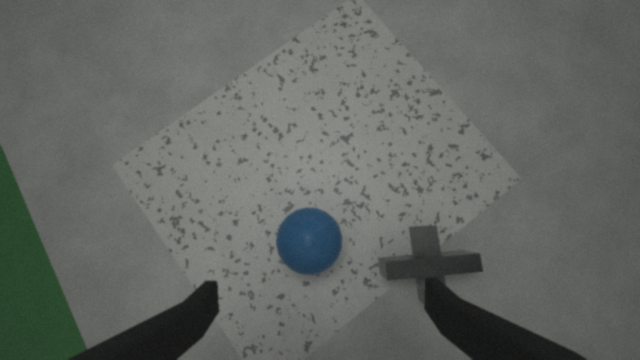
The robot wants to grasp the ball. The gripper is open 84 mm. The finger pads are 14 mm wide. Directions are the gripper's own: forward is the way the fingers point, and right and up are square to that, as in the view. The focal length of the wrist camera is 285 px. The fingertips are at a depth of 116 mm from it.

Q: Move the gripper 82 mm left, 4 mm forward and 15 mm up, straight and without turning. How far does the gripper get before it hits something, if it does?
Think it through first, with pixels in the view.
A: Path of the gripper's tip: (321, 295) to (123, 258)
Height above the table: 195 mm to 195 mm
Nothing is in the way.
Answer: All the way
